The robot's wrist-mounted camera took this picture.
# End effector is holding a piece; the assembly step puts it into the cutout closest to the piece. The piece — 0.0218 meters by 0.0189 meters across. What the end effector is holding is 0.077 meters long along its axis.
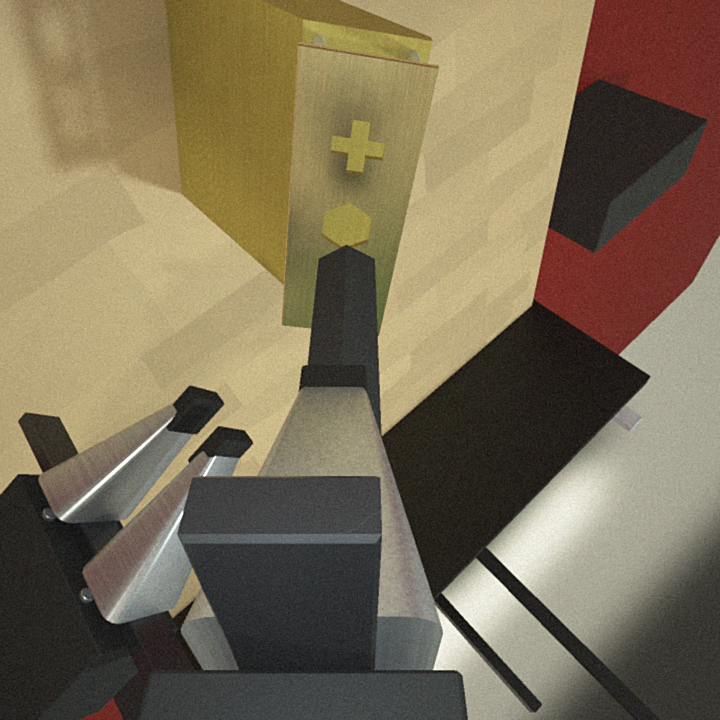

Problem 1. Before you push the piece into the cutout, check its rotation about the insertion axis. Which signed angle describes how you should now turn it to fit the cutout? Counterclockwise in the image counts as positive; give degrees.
-8.3°
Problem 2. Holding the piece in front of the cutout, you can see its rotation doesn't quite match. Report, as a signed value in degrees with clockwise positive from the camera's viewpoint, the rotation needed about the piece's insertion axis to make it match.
+8.3 degrees
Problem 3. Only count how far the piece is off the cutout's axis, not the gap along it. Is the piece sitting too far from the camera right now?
No
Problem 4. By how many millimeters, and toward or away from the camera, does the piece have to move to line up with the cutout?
6.2 mm away from the camera.
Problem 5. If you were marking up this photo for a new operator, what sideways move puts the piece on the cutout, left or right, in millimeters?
Left, 0.7 mm
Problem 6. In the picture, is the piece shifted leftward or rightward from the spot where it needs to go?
It's shifted rightward.
